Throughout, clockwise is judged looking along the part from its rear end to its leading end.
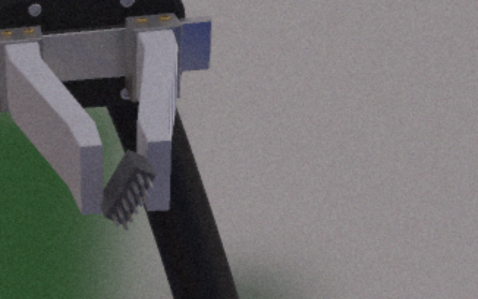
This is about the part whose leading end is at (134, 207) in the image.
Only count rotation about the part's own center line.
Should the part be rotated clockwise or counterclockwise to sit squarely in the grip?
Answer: Clockwise

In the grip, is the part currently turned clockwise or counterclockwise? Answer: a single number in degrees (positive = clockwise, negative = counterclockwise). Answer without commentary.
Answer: -29.0
